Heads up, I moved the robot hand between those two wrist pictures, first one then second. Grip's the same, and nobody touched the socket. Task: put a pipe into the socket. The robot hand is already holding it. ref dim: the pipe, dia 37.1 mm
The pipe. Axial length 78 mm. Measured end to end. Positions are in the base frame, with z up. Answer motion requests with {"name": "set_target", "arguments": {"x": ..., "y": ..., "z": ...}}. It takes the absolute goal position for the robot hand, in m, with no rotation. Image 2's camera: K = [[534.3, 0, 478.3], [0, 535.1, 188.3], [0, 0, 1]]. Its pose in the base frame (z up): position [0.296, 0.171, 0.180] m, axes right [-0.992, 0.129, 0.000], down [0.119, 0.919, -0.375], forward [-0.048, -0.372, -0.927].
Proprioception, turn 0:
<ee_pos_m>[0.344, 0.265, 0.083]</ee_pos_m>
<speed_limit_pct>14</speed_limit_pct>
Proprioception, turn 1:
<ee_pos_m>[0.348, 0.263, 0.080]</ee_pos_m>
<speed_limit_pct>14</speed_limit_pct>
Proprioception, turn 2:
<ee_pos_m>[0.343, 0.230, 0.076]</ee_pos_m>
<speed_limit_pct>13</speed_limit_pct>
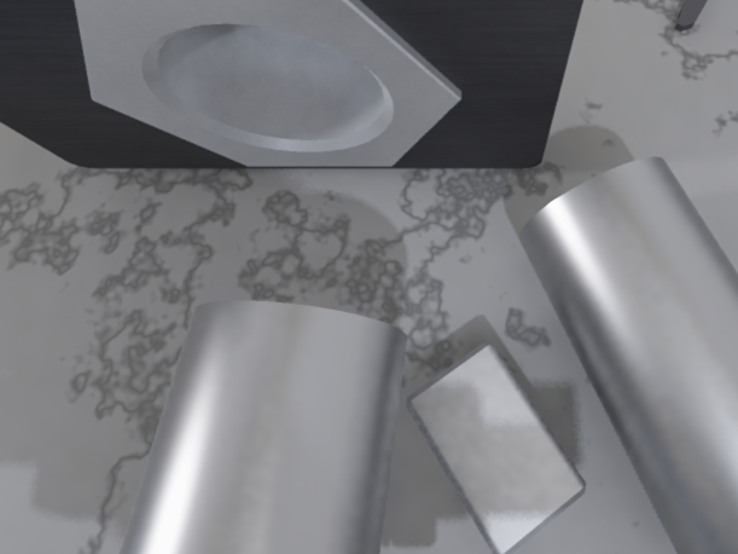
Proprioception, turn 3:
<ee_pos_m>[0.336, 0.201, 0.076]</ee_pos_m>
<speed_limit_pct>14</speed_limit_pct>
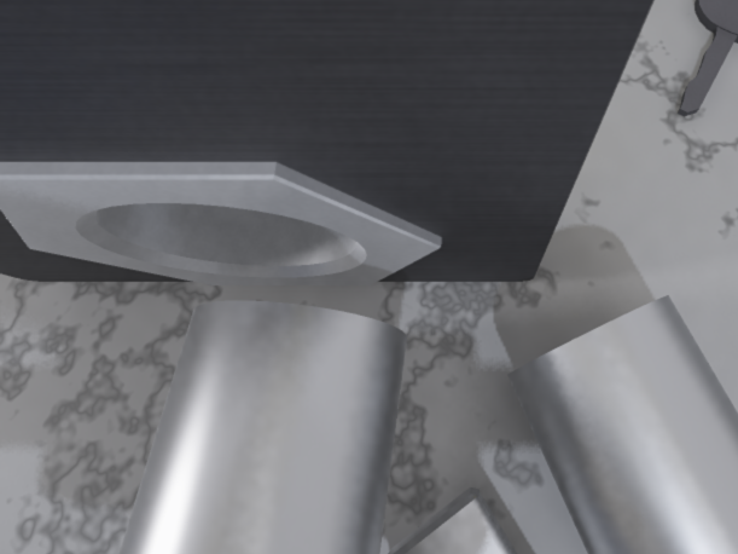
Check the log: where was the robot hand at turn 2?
[0.343, 0.230, 0.076]

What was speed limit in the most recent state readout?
14%

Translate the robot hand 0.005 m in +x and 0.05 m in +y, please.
{"name": "set_target", "arguments": {"x": 0.341, "y": 0.251, "z": 0.076}}
